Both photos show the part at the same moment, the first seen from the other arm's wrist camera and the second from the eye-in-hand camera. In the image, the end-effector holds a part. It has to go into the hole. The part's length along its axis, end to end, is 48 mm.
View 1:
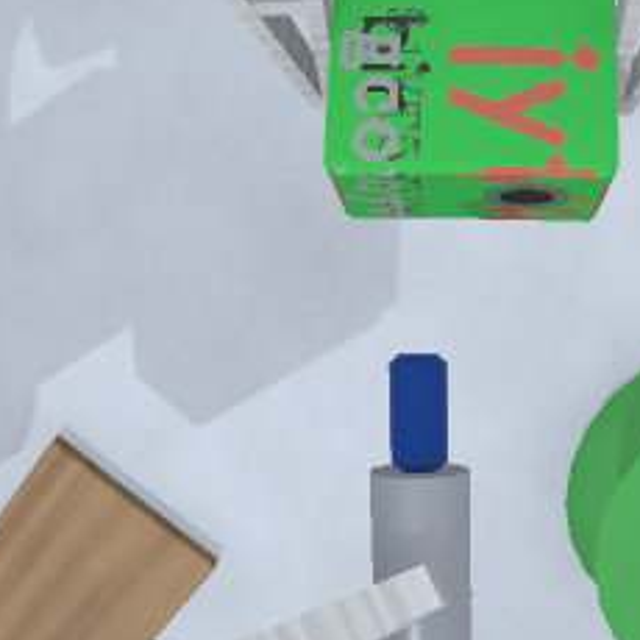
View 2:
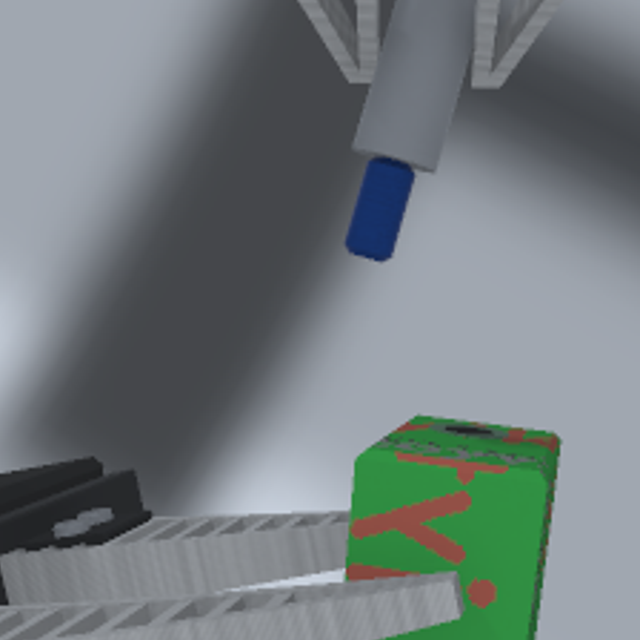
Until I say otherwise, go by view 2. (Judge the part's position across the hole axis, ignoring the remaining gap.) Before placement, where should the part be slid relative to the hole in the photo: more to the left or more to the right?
It should be slid more to the right.
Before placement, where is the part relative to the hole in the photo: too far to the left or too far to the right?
It's too far to the left.
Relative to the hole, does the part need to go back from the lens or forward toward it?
Back from the lens, 8.5 mm.
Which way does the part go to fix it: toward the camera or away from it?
Away from the camera, 8.5 mm.
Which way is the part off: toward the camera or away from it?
Toward the camera, 8.5 mm.
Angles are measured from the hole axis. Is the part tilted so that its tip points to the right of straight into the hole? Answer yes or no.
no
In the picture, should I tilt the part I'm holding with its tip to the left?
No
